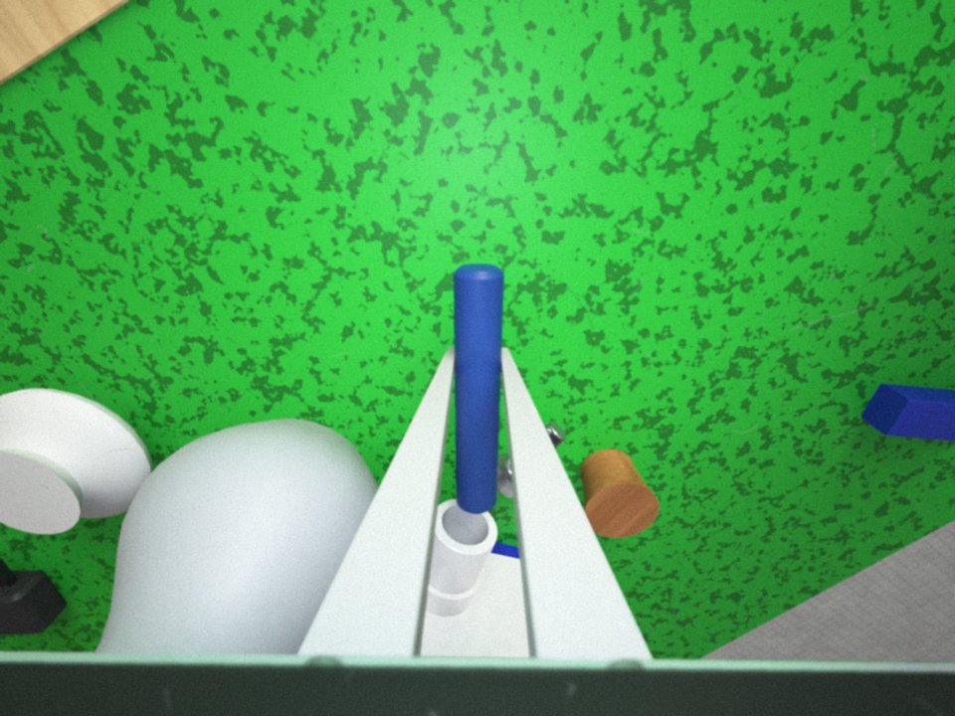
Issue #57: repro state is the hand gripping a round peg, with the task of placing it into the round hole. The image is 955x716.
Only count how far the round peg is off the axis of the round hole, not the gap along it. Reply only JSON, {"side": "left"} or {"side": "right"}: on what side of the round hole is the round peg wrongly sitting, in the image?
{"side": "right"}

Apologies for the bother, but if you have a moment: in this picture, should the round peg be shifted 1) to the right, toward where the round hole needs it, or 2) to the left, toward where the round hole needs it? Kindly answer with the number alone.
2

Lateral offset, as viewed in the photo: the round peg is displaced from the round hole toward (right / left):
Right

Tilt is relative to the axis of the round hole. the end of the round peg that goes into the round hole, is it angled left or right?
right

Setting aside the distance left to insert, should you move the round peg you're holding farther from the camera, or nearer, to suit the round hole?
Nearer
